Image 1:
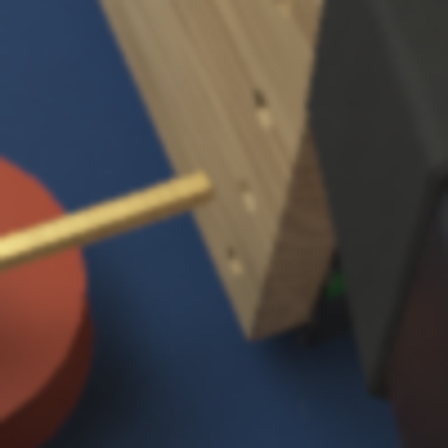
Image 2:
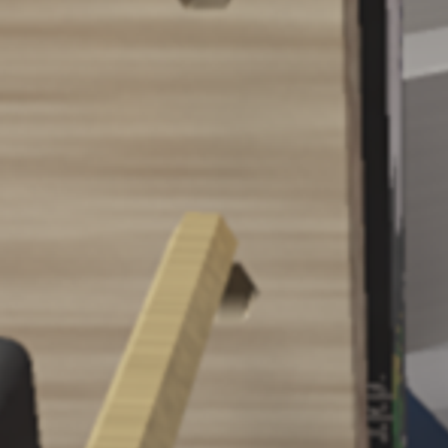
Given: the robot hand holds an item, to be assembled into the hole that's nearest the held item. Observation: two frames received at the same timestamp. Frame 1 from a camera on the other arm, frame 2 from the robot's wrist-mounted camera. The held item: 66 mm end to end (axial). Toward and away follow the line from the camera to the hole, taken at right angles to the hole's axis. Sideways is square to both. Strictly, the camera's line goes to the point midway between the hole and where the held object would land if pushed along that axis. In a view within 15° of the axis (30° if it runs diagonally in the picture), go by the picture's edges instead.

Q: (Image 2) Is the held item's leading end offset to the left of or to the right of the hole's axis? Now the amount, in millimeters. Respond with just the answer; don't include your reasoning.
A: Left, 3 mm

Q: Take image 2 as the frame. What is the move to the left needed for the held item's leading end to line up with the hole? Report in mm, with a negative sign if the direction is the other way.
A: -3

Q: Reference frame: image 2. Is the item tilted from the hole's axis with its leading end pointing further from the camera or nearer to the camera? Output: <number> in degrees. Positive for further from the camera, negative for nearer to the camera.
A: -2

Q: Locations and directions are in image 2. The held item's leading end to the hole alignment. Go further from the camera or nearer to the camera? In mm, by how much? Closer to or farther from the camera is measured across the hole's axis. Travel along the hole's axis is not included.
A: Further, 6 mm

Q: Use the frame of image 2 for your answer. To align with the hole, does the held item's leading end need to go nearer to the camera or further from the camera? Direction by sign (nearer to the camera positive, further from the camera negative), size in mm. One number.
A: -6

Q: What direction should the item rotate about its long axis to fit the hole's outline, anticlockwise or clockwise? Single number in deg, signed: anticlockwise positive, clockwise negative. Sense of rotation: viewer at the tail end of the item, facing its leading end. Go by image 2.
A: 2

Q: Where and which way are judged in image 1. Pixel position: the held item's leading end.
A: (208, 186)

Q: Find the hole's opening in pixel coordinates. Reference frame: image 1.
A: (246, 194)

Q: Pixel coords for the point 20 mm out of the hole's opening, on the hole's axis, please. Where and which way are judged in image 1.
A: (120, 235)

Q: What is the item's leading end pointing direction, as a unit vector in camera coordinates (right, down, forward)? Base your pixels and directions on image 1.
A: [0.95, -0.30, 0.13]

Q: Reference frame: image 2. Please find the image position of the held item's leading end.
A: (205, 239)

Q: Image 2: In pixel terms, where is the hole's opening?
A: (223, 291)

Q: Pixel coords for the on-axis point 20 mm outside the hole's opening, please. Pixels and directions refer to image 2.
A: (186, 396)

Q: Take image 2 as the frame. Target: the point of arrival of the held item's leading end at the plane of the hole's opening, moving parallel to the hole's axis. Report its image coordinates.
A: (216, 211)

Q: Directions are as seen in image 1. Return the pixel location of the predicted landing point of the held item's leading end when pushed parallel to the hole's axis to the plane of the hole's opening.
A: (250, 172)

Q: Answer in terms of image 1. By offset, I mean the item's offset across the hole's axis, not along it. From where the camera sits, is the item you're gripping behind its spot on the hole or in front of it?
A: In front

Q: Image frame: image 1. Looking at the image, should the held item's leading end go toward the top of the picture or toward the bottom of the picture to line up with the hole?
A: Down

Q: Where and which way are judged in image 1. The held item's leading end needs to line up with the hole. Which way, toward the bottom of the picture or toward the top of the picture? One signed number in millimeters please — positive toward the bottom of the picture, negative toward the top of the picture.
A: 3
